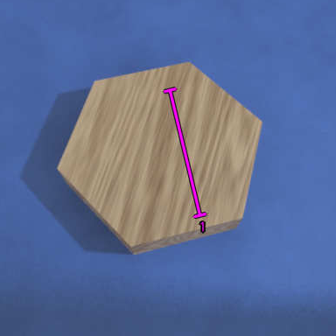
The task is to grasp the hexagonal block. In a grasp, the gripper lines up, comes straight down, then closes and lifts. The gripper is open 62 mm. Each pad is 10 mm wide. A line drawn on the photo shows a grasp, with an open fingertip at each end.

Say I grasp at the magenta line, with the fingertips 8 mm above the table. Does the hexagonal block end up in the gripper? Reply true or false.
false
